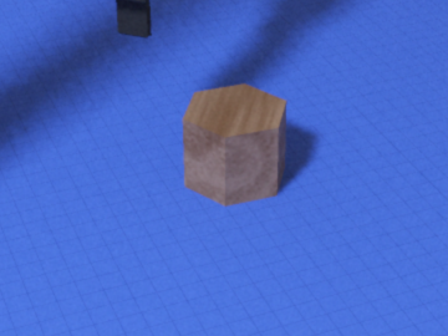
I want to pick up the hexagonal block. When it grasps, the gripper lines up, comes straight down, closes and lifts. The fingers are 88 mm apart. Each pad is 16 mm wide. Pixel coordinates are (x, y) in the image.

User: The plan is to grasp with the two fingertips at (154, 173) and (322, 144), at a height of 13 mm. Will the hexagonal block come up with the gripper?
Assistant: Yes
